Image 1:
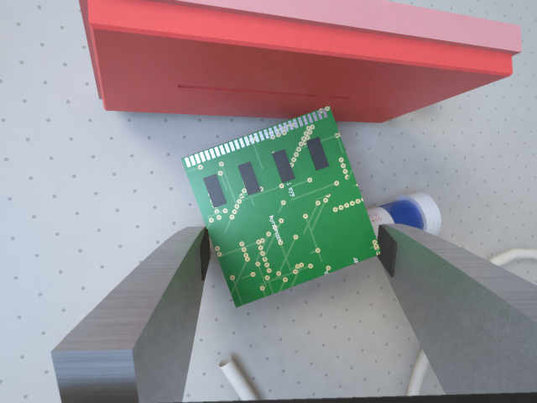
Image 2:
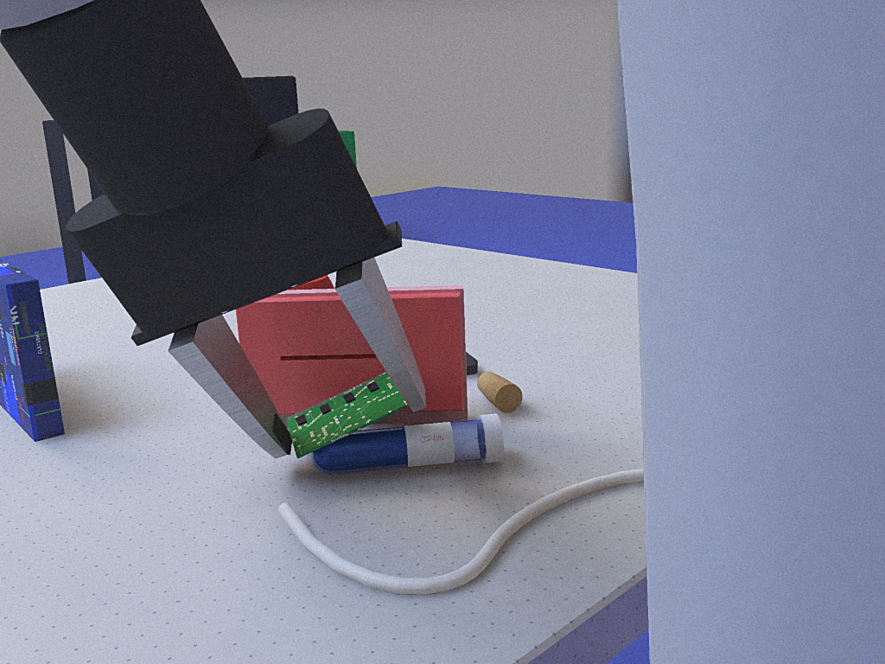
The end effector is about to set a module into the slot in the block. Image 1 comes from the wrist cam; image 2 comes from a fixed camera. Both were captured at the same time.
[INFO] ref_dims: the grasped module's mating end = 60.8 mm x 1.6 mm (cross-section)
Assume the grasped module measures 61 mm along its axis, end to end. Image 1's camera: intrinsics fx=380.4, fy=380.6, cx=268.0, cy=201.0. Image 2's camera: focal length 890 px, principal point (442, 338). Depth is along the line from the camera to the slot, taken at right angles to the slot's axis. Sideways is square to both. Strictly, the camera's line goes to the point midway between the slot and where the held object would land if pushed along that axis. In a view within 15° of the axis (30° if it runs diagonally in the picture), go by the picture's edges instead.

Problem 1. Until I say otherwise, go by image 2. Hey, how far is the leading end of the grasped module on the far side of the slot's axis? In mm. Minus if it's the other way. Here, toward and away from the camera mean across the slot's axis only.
17

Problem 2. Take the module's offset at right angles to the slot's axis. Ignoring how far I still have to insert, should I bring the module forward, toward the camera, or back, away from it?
I should bring it forward.

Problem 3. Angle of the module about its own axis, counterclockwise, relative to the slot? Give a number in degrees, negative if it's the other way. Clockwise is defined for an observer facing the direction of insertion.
19

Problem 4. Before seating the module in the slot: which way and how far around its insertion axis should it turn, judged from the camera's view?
clockwise 19°

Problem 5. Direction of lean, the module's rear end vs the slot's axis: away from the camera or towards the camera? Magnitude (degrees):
towards, 11 degrees

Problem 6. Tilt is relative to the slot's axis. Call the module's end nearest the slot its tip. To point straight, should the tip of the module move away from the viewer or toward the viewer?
toward

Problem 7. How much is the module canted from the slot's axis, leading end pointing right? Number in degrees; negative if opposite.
-14
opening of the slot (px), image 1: (271, 92)
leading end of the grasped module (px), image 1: (255, 132)
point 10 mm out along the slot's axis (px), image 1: (272, 122)
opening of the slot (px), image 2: (335, 357)
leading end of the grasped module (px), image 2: (336, 396)
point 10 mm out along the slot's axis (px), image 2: (332, 362)
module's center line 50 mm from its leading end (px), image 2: (350, 423)
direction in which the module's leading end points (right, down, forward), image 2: [-0.25, -0.21, 0.94]
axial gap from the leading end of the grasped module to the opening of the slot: 9 mm
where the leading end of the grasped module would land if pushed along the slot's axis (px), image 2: (339, 390)
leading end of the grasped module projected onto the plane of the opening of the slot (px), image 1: (254, 108)

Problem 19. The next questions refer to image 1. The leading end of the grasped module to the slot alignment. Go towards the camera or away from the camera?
towards

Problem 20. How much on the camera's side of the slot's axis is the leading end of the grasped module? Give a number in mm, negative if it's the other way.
-19
